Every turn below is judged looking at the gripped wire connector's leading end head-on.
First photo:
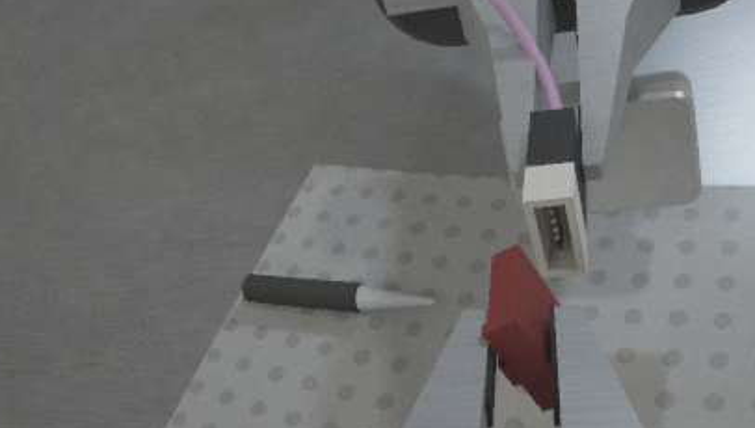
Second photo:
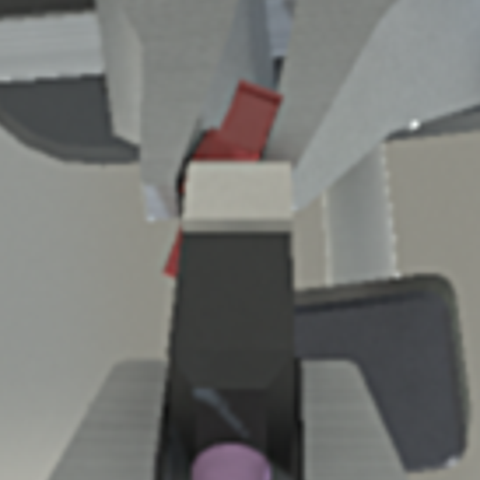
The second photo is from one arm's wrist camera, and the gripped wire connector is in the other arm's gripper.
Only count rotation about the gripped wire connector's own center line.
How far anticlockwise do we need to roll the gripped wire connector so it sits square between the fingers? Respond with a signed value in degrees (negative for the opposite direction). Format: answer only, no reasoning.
27
